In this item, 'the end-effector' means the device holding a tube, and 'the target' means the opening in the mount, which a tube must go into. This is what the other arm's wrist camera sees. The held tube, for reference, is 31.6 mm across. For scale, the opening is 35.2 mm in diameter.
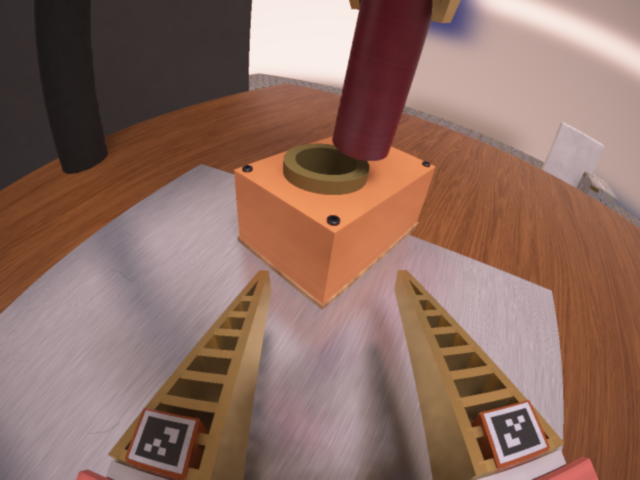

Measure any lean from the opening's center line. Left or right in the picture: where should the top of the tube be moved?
Left
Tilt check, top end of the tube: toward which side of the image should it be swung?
Left
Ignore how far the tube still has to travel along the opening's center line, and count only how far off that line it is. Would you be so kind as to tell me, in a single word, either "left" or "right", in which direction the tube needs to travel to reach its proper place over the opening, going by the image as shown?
left
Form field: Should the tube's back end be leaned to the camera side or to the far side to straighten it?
The back end should be leaned 8° to the far side.
